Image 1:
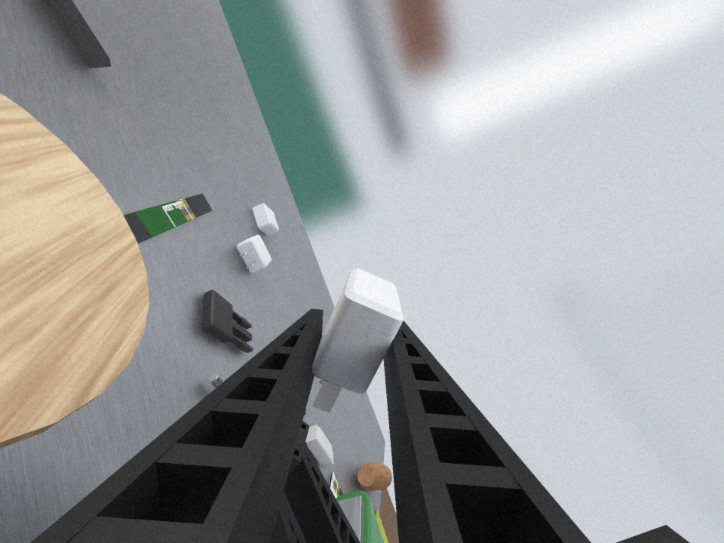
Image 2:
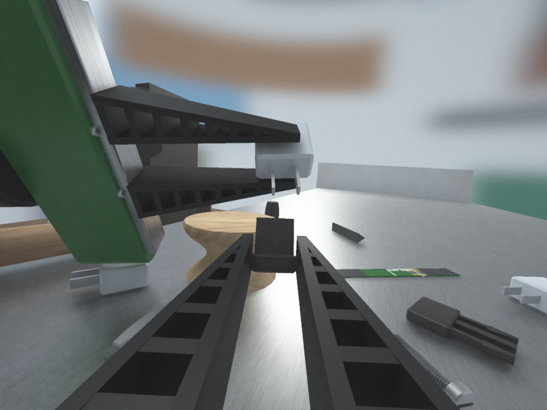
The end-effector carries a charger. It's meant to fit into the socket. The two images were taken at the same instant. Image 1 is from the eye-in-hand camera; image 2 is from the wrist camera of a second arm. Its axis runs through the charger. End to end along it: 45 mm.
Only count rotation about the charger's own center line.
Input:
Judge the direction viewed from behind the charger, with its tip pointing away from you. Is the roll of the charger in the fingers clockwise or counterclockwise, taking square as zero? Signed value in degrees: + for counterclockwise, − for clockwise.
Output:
-1.3
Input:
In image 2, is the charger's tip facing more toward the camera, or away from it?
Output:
toward
